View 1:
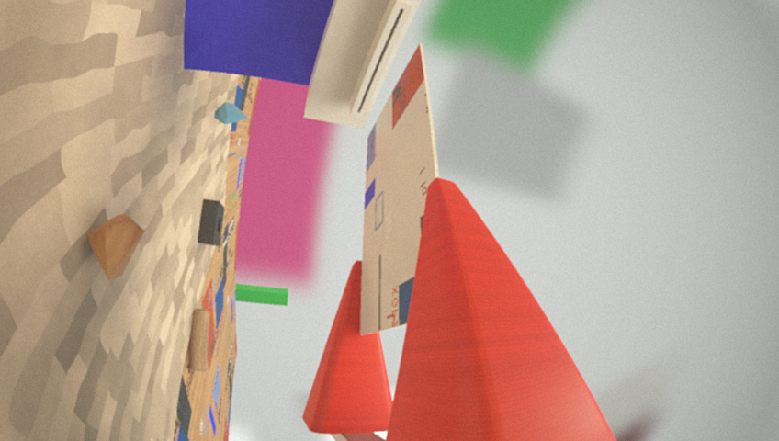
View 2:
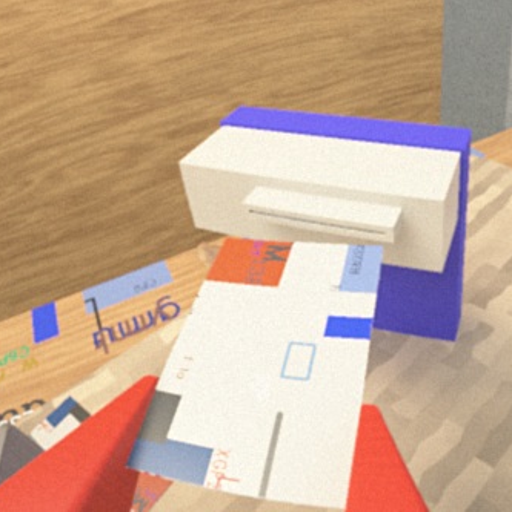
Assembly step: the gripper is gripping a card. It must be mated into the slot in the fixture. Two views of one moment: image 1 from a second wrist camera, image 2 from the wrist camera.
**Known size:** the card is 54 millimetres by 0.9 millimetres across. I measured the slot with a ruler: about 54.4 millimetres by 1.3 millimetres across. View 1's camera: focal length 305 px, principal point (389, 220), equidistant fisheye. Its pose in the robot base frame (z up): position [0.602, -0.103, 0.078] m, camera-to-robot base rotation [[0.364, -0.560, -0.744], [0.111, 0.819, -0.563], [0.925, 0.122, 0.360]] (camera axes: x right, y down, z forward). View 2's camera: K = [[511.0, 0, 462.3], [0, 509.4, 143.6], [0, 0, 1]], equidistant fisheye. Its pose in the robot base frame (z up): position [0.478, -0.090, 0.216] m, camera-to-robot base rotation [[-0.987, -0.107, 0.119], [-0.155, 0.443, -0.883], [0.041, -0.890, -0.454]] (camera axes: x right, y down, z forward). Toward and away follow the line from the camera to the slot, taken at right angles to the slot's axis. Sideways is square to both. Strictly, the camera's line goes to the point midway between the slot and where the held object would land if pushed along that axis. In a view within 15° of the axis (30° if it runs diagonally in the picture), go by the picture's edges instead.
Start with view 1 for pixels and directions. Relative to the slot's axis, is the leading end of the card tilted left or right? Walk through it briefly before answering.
Leading end at (390, 95)
50 mm back along its center line: (391, 206)
If it were straight, that would be at (411, 191)
The difference has a component of 22.7 px left
At about 3.43 px/mm, that's 22.7 / 3.43 = 6.6 mm
Its tail end leans asin(6.6 / 50) = 8° that way, so its leading end points right
So: Right
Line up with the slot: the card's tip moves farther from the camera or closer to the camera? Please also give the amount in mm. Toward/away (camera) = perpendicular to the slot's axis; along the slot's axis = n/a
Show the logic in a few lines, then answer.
View 1: leading end at (390, 95), slot at (378, 64)
View 2: leading end at (301, 243), slot at (313, 222)
Let g be the gap along the axis, d the offset away from view 1's camera, and s the offset to the right in view 1
s ≈ 2.5 mm
In view 1 it looks 13.5 mm out along the axis: 0.45 g + 0.89 d - 0.02 s = 13.5
In view 2 it looks 7.9 mm out along the axis: 0.69 g - 0.65 d - 0.31 s = 7.9
Solving: g = 18.2 mm, d = 6.0 mm
So: Closer, 6.0 mm
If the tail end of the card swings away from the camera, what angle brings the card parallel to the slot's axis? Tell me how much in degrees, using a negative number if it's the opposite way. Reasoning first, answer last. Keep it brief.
Leading end at (390, 95)
50 mm back along its center line: (391, 206)
If it were straight, that would be at (411, 191)
The difference has a component of 13.7 px farther from the camera
At about 2.11 px/mm, that's 13.7 / 2.11 = 6.5 mm
Its tail end leans asin(6.5 / 50) = 7° that way, so its leading end points closer to the camera
So: -7
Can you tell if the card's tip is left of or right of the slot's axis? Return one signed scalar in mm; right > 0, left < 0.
2.5
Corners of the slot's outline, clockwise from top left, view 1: (399, 10), (402, 11), (360, 111), (357, 110)
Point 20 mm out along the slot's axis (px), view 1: (382, 86)
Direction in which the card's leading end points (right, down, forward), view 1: [0.00, -0.90, 0.44]
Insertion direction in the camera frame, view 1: [-0.11, -0.82, 0.56]
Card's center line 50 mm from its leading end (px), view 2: (262, 367)
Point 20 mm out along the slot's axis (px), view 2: (291, 256)
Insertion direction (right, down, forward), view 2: [0.15, -0.44, 0.88]
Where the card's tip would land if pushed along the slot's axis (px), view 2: (322, 212)
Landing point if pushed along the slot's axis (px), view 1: (386, 74)
